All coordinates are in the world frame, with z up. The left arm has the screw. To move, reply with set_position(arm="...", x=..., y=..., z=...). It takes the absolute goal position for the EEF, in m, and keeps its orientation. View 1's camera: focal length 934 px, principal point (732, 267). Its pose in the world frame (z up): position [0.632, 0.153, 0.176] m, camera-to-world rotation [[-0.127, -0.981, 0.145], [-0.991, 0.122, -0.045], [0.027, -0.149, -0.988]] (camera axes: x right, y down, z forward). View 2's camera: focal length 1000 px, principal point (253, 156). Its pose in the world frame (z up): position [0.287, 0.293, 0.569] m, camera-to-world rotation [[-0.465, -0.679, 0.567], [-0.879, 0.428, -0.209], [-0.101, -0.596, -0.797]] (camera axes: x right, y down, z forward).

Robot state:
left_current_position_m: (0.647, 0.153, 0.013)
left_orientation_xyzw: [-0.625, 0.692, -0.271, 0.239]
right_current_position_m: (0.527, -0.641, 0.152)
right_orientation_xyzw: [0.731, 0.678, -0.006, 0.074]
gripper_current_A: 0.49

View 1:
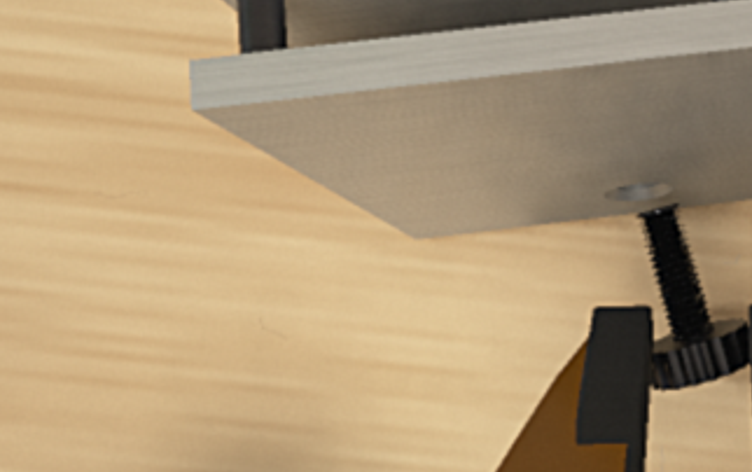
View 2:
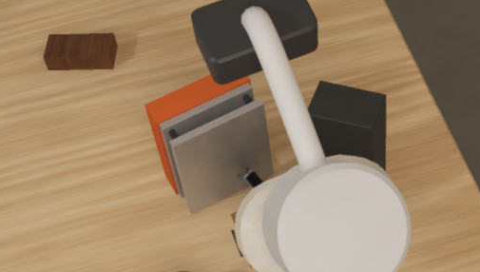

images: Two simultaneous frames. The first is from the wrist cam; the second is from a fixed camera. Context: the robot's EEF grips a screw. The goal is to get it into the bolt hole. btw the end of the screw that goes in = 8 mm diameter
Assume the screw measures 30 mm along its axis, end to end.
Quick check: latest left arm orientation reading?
[-0.625, 0.692, -0.271, 0.239]
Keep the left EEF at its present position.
set_position(arm="left", x=0.647, y=0.153, z=0.013)
